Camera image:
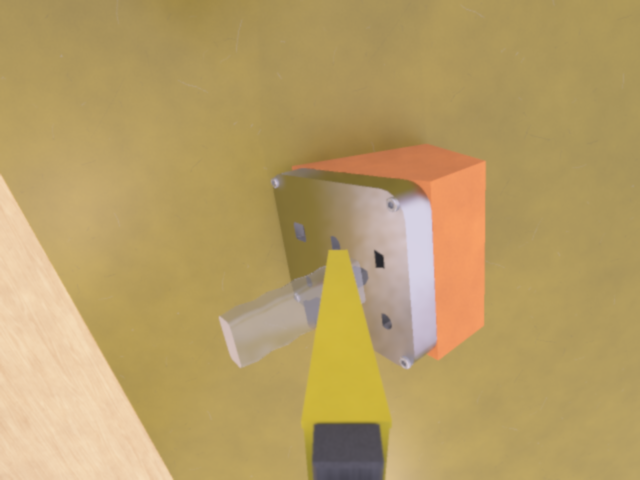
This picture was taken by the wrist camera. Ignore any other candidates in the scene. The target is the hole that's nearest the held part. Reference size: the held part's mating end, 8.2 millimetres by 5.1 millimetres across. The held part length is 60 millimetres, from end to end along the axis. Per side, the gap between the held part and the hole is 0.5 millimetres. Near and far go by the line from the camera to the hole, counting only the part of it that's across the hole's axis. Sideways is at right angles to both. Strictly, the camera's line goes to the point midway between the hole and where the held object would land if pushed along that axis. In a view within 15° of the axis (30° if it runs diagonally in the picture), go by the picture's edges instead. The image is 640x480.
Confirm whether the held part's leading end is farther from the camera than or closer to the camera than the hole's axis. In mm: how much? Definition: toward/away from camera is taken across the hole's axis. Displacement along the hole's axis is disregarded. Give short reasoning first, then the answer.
Tip at (365, 273), hole at (379, 260)
Gap along the axis ≈ 17.8 mm
Pushed straight in, it lands at (395, 258)
Its miss has a component of 15.3 px closer to the camera
Scale that way ≈ 1.43 px/mm
Offset = 15.3 / 1.43 = 10.7 mm
=> 10.7 mm closer
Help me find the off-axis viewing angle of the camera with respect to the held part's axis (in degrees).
55
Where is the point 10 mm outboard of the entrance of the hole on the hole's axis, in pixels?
(363, 268)
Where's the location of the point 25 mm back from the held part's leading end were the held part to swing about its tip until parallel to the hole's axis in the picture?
(316, 298)
